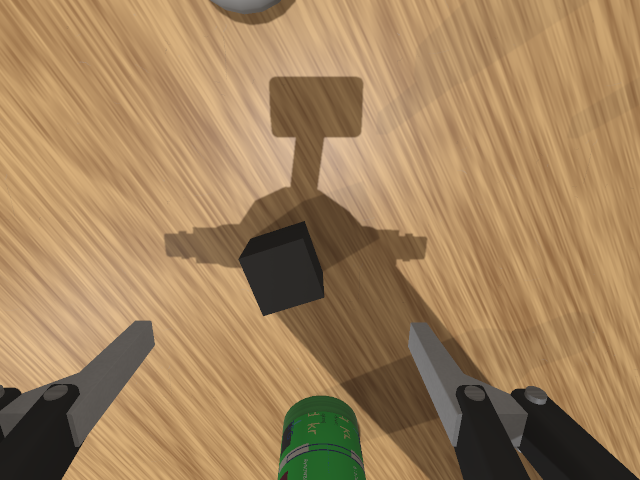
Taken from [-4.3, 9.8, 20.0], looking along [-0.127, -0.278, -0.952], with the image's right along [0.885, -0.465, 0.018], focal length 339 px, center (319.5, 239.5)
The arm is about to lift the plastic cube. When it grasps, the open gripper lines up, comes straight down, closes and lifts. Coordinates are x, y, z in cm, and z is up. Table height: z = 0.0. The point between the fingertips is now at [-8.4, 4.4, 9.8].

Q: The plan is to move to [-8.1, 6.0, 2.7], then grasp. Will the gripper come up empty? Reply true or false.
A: true

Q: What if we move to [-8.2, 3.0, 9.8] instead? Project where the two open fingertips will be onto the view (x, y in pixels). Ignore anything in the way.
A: [182, 359] and [430, 360]

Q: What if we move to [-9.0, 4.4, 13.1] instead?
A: [72, 419] and [421, 419]

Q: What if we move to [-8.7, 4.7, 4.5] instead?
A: [192, 270] and [372, 271]

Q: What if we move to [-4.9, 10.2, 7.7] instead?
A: [162, 129] and [420, 134]
